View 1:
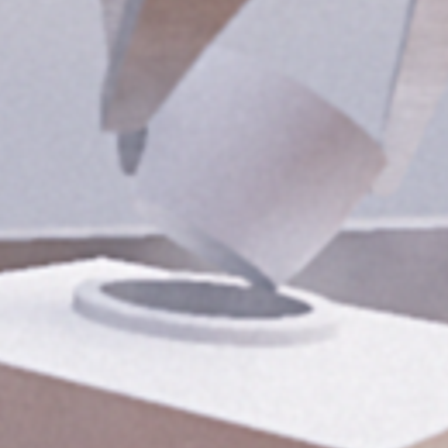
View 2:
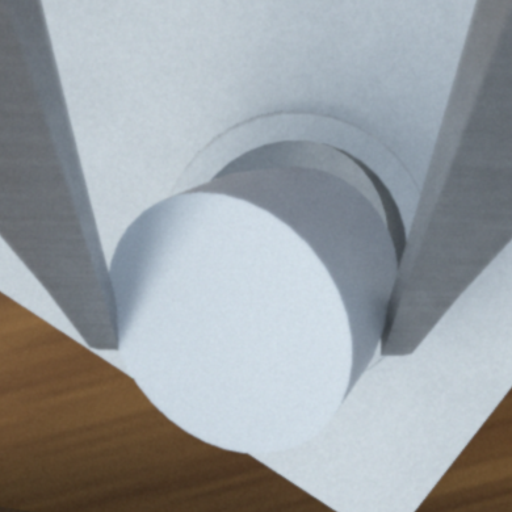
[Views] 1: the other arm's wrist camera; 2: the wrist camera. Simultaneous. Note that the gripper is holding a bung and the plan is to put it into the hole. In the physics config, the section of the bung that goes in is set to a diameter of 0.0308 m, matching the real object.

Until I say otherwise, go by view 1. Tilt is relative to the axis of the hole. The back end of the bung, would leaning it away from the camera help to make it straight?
No
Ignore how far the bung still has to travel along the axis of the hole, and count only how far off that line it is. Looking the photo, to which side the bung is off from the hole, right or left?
Left
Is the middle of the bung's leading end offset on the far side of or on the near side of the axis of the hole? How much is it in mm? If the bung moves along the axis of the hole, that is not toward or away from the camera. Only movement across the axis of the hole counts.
Near side, 0.4 mm
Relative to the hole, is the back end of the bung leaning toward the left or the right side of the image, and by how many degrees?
Toward the right side, 26 degrees
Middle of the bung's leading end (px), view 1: [201, 244]
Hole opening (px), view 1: [205, 297]
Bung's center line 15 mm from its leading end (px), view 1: [256, 157]
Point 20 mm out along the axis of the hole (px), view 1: [219, 161]
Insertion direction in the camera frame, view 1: [-0.07, 0.98, 0.21]
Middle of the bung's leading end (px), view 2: [307, 262]
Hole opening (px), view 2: [295, 258]
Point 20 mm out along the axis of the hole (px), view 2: [300, 277]
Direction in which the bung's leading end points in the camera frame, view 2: [0.46, -0.50, 0.73]
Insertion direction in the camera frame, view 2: [0.00, -0.32, 0.95]
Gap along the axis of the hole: 7.8 mm
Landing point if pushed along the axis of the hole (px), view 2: [305, 256]
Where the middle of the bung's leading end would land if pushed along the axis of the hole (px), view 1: [196, 296]
